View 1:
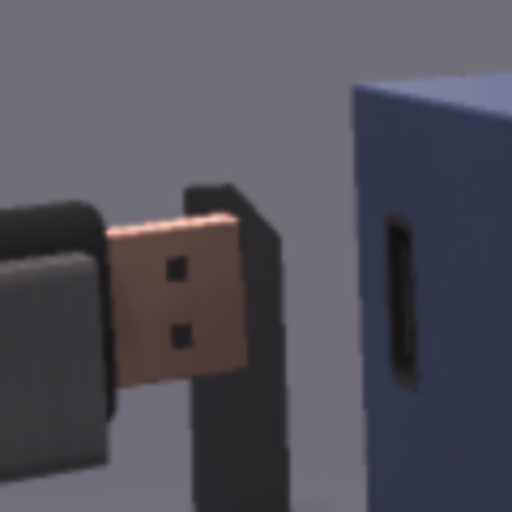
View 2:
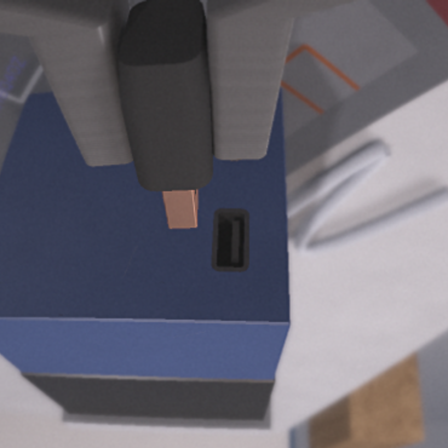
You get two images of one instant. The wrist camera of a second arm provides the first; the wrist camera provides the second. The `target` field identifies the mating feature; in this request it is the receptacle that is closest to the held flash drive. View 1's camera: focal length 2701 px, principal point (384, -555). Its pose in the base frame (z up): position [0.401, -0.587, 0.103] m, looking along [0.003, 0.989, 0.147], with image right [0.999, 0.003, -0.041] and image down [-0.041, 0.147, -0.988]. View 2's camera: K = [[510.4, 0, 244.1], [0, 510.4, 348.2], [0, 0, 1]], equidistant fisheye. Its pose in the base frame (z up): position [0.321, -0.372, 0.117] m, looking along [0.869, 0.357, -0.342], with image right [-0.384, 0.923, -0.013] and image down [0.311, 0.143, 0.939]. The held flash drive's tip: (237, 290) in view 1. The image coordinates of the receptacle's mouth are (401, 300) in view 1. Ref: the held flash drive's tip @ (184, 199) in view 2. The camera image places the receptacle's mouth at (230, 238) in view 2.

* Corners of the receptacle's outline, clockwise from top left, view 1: (388, 222), (409, 228), (415, 380), (394, 370)
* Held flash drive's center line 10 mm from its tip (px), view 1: (121, 307)
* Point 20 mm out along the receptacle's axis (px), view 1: (181, 323)
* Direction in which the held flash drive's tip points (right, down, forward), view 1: [0.93, -0.02, 0.37]
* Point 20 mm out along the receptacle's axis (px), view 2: (232, 173)
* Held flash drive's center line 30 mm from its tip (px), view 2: (165, 46)
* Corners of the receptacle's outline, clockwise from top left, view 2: (218, 212), (244, 212), (243, 267), (216, 266)
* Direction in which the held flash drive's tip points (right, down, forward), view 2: [-0.02, 0.37, 0.93]
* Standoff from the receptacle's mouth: 17.3 mm
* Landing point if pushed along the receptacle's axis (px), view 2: (190, 253)
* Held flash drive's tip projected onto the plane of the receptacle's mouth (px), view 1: (431, 271)
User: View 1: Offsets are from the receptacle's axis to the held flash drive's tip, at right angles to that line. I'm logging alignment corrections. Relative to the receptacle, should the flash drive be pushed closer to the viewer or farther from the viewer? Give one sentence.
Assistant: It should be pushed farther from the viewer.
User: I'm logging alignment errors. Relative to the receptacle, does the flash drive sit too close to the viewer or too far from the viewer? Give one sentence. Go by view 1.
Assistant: It sits too close to the viewer.
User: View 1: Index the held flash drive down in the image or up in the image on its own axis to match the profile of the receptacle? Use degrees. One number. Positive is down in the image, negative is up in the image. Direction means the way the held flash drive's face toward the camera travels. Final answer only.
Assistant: 2.4
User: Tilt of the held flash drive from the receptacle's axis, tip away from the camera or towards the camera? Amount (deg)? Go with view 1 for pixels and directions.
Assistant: Away, 0.7°
